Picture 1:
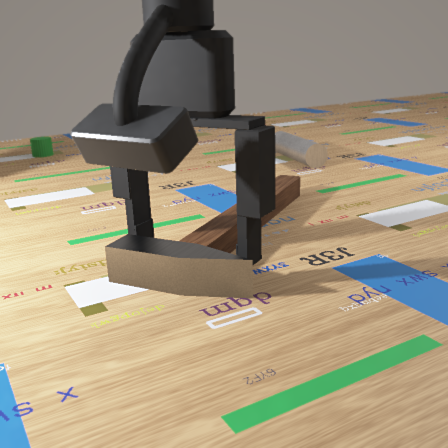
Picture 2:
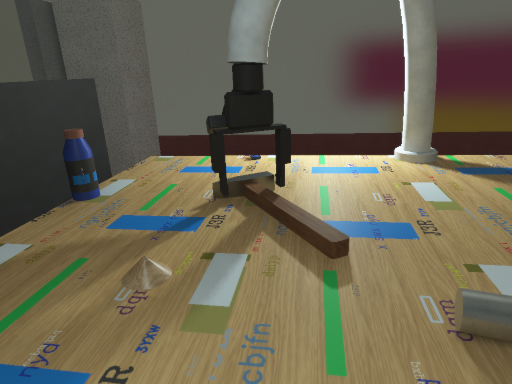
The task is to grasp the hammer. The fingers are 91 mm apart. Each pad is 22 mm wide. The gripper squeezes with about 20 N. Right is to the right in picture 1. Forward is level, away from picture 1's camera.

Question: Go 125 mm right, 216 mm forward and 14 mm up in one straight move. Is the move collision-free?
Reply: Yes
